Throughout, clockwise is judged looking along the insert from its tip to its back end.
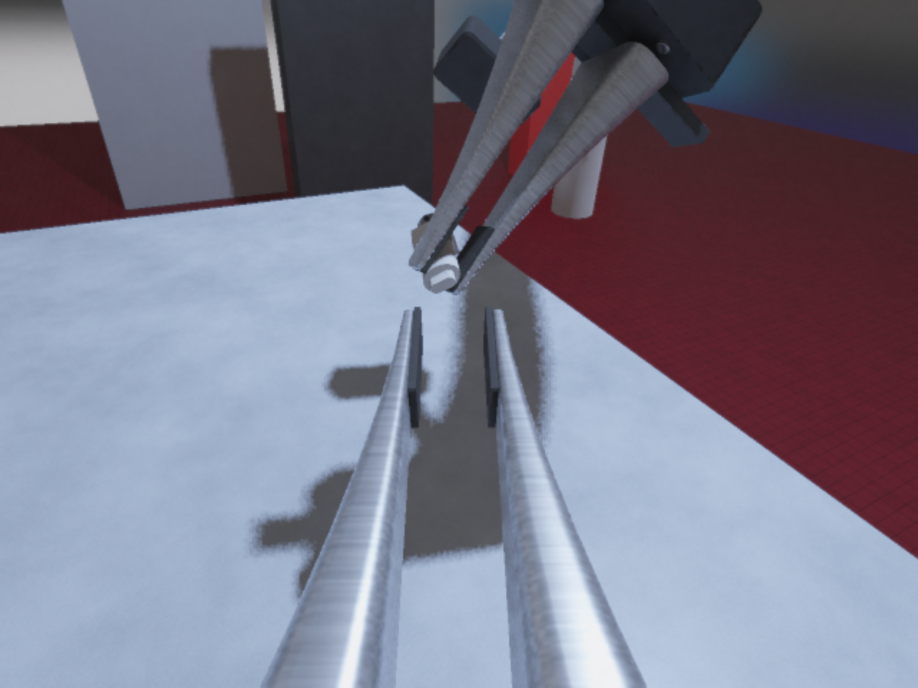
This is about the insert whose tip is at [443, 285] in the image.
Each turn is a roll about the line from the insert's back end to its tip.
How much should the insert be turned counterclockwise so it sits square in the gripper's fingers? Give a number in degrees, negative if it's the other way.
25
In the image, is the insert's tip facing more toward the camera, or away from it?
toward
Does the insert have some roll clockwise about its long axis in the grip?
yes
